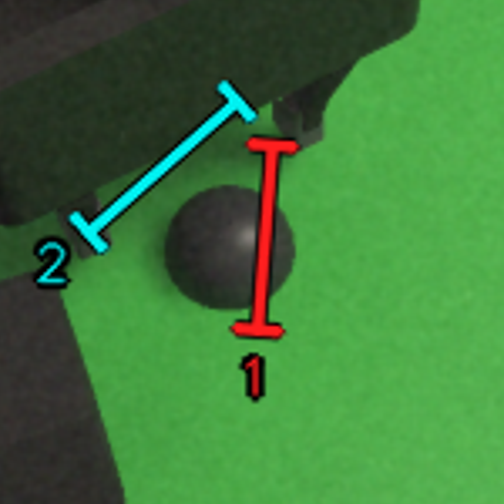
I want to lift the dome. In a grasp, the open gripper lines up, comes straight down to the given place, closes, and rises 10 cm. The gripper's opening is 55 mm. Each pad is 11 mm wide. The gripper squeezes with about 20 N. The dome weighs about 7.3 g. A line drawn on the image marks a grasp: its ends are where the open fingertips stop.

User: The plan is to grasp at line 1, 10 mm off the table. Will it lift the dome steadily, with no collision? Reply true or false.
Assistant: false
